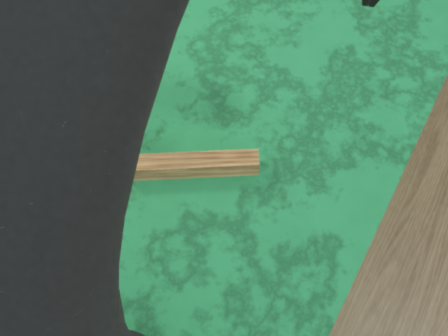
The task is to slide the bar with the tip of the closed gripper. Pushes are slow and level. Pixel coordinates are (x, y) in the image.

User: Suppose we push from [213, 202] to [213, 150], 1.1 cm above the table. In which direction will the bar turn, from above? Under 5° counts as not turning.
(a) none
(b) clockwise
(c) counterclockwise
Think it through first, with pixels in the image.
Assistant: In the image, it goes mostly up.
The center of mass is at [193, 164].
The push's line passes right of the center of mass.
Pushing up, right of the center of mass, turns it counterclockwise.
Answer: c
